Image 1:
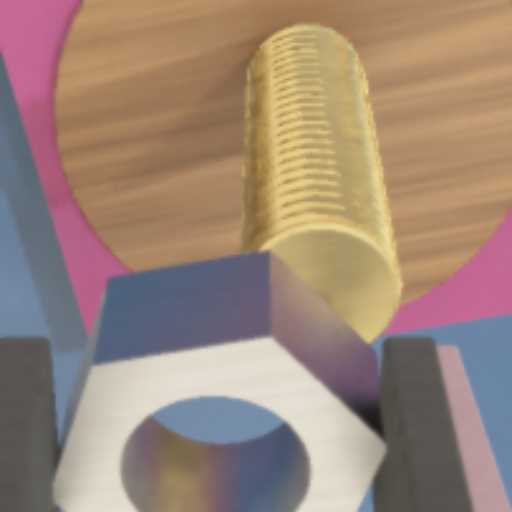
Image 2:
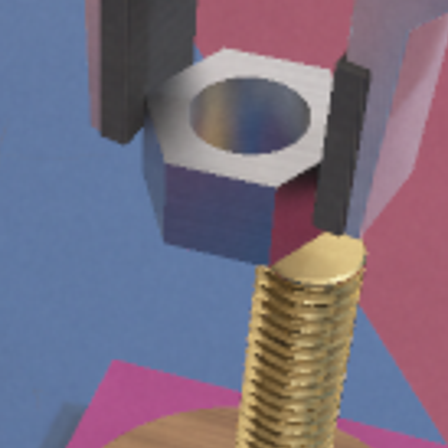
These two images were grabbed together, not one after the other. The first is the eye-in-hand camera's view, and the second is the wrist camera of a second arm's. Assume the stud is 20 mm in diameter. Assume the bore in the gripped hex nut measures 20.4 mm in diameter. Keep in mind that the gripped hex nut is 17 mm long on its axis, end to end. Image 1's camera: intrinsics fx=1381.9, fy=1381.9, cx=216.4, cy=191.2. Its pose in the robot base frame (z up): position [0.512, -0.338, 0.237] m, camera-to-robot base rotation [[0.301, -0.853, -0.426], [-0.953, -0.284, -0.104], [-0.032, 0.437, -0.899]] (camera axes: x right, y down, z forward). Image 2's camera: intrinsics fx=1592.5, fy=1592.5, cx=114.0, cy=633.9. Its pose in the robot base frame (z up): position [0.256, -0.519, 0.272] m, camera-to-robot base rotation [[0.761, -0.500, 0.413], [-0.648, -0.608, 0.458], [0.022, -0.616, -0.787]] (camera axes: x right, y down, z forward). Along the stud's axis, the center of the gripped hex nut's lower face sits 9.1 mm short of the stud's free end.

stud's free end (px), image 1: (320, 295)
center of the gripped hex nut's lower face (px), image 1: (219, 375)
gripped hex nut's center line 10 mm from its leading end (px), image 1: (217, 430)
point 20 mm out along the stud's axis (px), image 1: (327, 389)
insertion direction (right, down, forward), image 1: [0.03, -0.44, 0.90]
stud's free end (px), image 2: (313, 246)
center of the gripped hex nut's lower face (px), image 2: (243, 197)
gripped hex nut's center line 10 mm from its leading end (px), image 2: (246, 149)
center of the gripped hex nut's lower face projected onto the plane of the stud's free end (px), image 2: (239, 239)
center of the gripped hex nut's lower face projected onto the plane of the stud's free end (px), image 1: (222, 334)
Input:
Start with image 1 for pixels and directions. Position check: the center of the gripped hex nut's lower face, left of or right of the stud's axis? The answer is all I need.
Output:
left
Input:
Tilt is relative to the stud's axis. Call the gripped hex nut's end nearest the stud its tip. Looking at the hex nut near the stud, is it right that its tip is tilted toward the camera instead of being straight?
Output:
Yes
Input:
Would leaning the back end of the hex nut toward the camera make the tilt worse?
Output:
No
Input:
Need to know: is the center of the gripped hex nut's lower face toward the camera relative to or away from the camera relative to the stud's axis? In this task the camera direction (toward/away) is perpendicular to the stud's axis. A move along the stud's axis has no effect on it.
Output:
away
